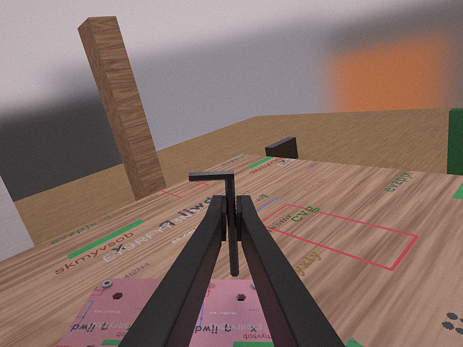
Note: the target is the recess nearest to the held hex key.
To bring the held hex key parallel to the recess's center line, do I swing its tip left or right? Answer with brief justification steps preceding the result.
Tip at [234, 274]
50 mm back along its center line: [229, 175]
If it were straight, that would be at [235, 178]
The difference has a component of 6.1 px left
At about 2.3 px/mm, that's 6.1 / 2.3 = 2.7 mm
Its back end leans asin(2.7 / 50) = 3° that way, so its tip points right
Answer: left
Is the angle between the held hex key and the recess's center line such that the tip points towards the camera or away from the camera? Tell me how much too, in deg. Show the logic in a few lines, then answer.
Tip at [234, 274]
50 mm back along its center line: [229, 175]
If it were straight, that would be at [235, 178]
The difference has a component of 2.5 px away from the camera
At about 0.78 px/mm, that's 2.5 / 0.78 = 3.2 mm
Its back end leans asin(3.2 / 50) = 4° that way, so its tip points towards the camera
Answer: towards, 4 degrees
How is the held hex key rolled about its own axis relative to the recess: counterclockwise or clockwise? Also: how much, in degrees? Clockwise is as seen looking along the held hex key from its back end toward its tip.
Can't tell exactly from this view: somewhere between 25 degrees clockwise and 11 degrees counterclockwise. A closer look or another angle would help.
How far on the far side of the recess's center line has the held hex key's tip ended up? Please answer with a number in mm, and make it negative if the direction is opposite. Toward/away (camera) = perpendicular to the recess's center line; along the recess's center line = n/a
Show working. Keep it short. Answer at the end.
Tip at [234, 274], recess at [240, 297]
Gap along the axis ≈ 9.9 mm
Pushed straight in, it lands at [234, 291]
Its miss has a component of 5.7 px away from the camera
Scale that way ≈ 1.47 px/mm
Offset = 5.7 / 1.47 = 3.9 mm
Answer: 3.9
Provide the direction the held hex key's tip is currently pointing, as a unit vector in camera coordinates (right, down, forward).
[0.05, 0.96, 0.26]
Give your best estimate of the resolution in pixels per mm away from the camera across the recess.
1.5
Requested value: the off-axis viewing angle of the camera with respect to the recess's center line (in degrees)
48 degrees
